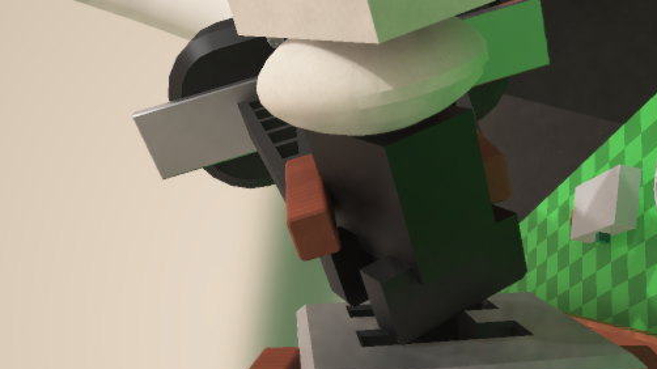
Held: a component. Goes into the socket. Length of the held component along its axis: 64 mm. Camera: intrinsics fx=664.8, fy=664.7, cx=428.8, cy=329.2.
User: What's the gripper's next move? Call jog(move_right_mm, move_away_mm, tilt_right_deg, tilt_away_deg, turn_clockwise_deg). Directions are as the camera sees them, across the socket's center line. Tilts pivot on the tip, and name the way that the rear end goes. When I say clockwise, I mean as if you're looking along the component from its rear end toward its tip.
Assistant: jog(1.0, 0.8, 13, 18, 18)

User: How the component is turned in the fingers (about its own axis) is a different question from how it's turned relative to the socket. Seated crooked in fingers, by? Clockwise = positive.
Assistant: -21.2°

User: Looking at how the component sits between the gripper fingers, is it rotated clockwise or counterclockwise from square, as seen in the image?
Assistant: Counterclockwise

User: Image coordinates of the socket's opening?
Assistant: (431, 319)

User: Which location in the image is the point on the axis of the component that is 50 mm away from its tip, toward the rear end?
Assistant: (354, 28)

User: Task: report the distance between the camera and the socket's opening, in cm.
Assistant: 13.8 cm

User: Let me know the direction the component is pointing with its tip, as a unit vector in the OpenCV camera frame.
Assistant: [0.23, 0.81, 0.54]

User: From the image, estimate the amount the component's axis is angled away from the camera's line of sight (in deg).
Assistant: 61.2°

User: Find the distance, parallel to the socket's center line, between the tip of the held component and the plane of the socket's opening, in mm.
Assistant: 6.9 mm

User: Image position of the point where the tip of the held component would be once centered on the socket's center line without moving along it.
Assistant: (431, 286)

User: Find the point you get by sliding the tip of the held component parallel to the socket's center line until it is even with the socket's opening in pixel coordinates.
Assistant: (426, 320)
